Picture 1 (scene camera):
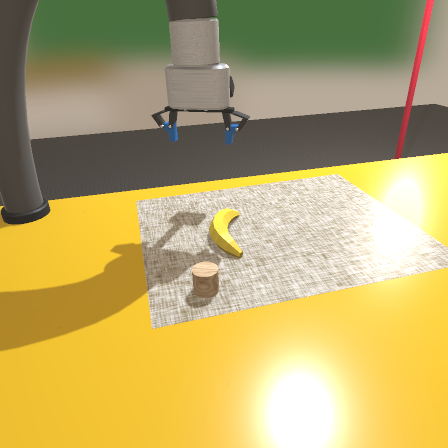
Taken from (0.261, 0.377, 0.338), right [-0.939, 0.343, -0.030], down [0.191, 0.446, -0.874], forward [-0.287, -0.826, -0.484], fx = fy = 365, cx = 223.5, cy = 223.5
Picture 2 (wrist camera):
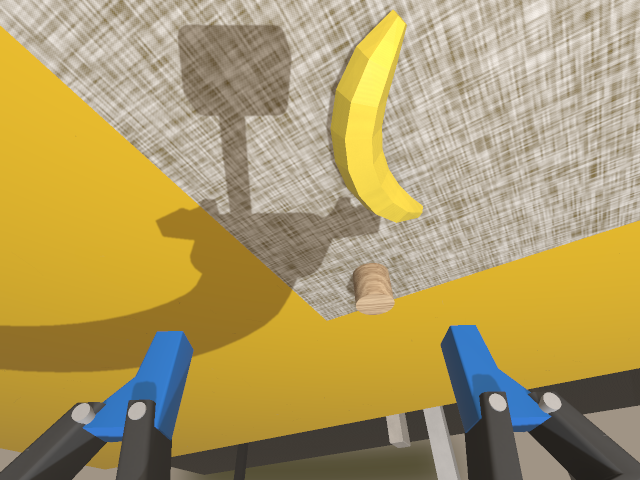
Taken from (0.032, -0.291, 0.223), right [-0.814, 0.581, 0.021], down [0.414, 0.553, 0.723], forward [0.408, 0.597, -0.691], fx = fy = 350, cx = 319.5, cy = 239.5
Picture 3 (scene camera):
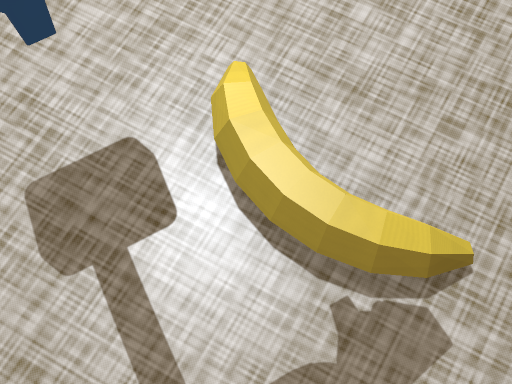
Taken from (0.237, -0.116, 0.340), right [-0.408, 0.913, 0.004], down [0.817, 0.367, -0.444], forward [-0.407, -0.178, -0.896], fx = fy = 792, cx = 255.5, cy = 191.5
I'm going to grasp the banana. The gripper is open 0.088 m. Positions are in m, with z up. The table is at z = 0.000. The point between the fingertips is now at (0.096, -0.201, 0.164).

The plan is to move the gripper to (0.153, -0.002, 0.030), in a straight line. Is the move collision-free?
Yes
